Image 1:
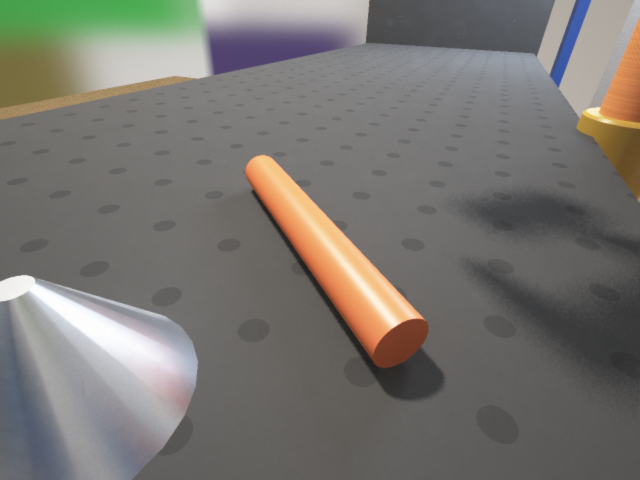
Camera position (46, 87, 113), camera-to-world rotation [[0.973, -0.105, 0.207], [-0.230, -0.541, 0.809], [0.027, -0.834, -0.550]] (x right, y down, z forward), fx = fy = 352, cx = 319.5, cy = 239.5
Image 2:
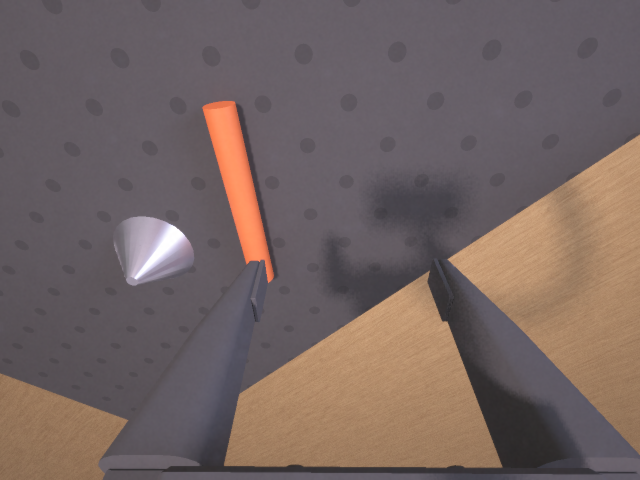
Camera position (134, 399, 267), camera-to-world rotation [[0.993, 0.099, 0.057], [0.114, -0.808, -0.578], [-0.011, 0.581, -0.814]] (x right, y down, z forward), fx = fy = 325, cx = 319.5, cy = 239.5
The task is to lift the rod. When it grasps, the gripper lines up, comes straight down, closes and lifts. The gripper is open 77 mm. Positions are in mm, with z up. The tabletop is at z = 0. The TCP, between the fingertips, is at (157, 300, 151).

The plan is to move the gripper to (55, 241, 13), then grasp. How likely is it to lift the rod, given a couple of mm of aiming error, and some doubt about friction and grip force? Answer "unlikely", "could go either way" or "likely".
could go either way
